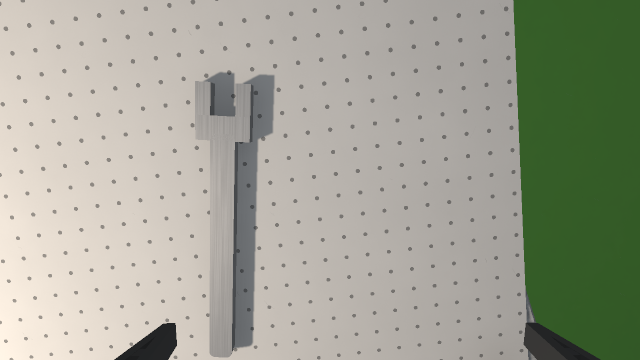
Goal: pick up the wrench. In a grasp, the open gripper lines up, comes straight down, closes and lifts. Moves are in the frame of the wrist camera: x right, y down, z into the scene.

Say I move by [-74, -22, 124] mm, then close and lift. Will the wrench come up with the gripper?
Yes.

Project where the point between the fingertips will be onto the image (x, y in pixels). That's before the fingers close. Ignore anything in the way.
[221, 215]

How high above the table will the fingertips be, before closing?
6 mm
